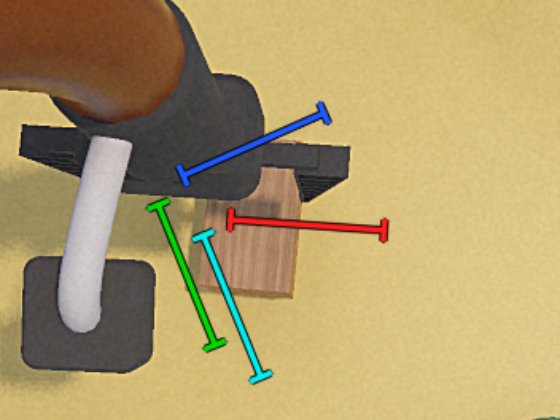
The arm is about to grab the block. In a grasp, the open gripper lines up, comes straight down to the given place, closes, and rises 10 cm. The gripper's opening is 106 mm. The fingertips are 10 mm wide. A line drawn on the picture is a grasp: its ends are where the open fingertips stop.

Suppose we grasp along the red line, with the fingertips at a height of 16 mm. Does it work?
No.
